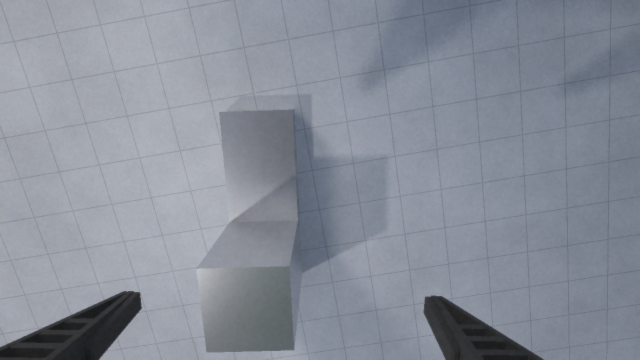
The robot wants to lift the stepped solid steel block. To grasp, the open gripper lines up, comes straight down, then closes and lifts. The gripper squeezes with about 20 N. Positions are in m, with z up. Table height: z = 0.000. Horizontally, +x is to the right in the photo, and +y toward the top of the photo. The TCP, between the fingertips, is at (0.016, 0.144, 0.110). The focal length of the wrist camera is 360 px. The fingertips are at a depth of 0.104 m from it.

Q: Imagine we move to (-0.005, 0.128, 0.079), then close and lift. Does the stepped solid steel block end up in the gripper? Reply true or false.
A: false

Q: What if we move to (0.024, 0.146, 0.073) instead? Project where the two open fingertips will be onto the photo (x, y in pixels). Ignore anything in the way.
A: (208, 242) and (418, 245)

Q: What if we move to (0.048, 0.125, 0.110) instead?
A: (258, 354) and (527, 358)

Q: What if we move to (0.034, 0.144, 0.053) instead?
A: (245, 228) and (429, 231)
